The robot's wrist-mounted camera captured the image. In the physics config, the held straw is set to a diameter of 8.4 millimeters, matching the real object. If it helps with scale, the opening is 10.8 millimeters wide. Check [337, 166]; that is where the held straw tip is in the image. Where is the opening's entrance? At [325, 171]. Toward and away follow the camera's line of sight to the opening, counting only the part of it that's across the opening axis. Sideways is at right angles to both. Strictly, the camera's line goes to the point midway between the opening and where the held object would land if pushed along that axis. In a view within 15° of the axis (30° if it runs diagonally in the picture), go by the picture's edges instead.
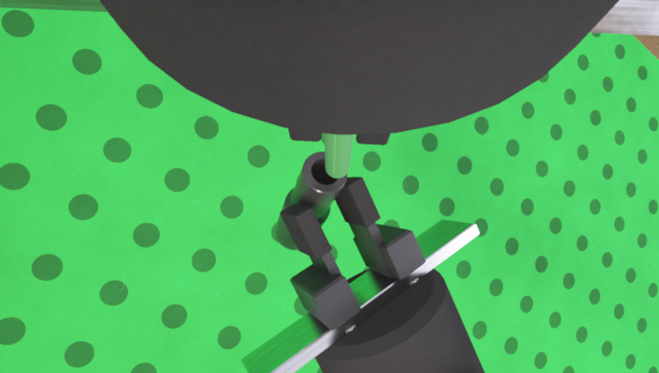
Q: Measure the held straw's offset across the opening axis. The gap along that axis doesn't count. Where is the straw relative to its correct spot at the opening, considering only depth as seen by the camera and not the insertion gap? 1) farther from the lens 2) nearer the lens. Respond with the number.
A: 2

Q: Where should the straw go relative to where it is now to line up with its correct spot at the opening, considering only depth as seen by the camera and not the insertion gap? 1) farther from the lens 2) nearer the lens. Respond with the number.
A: 1
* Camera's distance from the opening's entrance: 15.2 cm
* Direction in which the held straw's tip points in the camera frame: [0.01, 0.30, 0.95]

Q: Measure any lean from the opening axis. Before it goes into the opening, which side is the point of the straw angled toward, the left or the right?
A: It's angled toward the right.
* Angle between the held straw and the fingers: 0°
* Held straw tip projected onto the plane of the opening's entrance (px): [331, 177]
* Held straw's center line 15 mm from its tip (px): [338, 150]

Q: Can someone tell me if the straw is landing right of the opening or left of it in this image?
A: It's landing right of it.

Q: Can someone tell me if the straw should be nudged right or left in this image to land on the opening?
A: It should be nudged left.

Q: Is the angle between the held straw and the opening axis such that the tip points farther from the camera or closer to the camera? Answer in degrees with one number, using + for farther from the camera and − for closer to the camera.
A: 11

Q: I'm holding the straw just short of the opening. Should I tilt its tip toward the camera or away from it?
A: Toward the camera.
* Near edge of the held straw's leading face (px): [332, 177]
